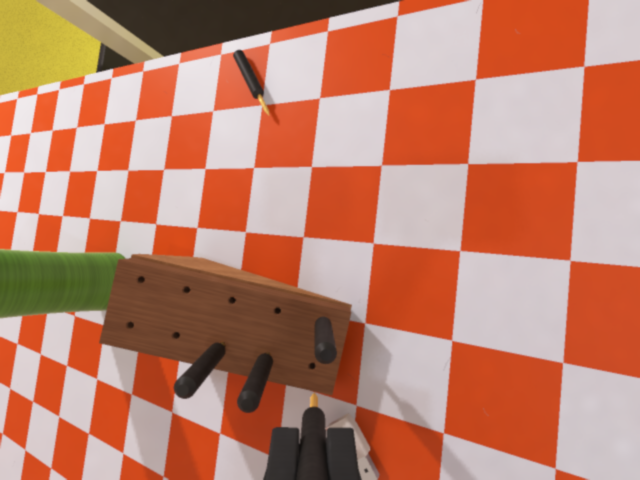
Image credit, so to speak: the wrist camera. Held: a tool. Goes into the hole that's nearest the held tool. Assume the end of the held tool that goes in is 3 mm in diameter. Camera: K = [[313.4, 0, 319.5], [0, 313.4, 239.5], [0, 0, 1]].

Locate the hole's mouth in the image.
(312, 366)
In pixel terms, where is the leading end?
(314, 393)
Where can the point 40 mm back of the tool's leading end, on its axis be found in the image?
(312, 455)
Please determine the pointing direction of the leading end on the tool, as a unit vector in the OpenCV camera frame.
[-0.01, 0.02, 1.00]
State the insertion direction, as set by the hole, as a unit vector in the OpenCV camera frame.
[-0.01, 0.00, 1.00]
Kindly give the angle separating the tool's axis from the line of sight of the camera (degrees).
25 deg
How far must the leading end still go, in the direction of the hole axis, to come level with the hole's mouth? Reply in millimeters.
30.0 mm
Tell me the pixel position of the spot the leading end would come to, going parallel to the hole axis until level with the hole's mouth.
(314, 364)
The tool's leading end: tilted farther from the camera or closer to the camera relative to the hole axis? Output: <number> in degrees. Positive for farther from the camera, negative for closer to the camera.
+1
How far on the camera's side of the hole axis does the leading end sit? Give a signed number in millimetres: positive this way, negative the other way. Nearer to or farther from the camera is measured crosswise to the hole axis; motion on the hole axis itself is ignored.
+0.7
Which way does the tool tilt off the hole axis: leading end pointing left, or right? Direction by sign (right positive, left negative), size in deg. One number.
0
